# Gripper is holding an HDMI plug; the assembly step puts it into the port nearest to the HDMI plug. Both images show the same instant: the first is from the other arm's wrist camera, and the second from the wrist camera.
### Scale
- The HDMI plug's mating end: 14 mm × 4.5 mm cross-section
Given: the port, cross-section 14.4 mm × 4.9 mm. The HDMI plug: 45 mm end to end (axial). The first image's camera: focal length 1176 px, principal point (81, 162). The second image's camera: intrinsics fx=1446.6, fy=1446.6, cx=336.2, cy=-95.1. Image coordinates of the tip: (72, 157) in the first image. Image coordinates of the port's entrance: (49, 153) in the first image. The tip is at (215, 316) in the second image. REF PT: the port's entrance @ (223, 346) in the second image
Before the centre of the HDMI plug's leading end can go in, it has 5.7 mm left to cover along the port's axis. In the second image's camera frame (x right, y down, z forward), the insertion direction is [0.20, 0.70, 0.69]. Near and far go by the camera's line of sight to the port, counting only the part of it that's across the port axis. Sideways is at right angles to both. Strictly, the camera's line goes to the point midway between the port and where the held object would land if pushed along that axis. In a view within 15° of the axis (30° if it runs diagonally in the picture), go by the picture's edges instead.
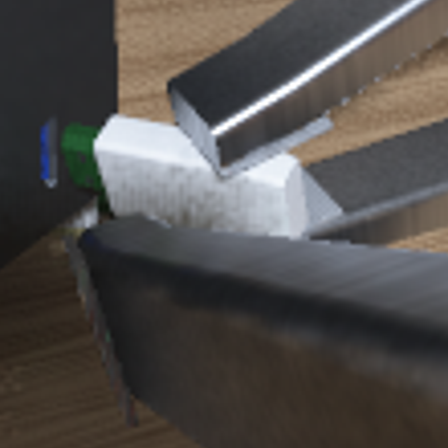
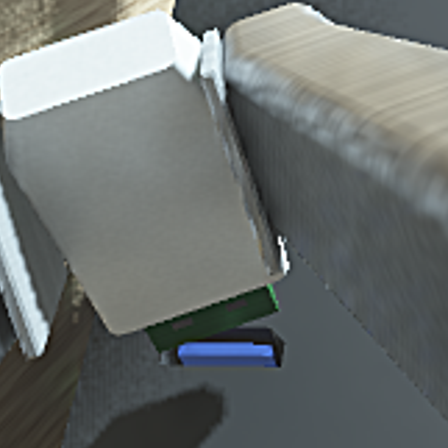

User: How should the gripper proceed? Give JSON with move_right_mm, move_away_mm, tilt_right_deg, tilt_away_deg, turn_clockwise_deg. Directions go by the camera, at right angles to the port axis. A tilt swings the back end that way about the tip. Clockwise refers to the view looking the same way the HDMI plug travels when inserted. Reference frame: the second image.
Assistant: {"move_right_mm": -0.7, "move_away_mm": -0.2, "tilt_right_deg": 0, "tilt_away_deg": 0, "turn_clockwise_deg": 22}
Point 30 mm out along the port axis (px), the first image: (187, 182)
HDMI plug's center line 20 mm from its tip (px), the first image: (165, 176)
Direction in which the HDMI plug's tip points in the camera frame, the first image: [-0.86, -0.18, 0.49]
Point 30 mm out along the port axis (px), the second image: (147, 200)
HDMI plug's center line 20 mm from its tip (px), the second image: (165, 218)
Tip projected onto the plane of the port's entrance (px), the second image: (228, 341)
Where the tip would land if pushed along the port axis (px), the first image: (47, 152)
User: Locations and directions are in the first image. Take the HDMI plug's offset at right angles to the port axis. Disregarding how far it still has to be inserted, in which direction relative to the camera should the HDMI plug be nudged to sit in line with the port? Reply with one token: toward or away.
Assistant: away
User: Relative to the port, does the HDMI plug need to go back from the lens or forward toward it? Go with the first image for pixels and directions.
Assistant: Back from the lens, 0.7 mm.
